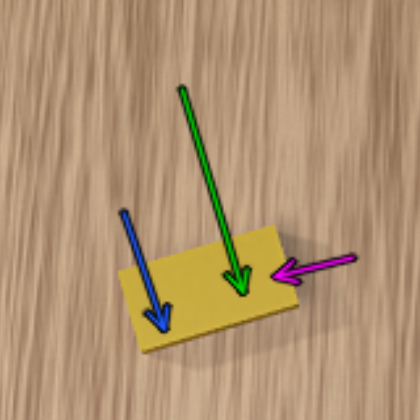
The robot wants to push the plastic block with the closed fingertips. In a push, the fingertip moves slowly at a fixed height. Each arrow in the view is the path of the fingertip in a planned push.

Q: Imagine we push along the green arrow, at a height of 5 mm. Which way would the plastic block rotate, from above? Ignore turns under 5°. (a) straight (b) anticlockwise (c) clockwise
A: c
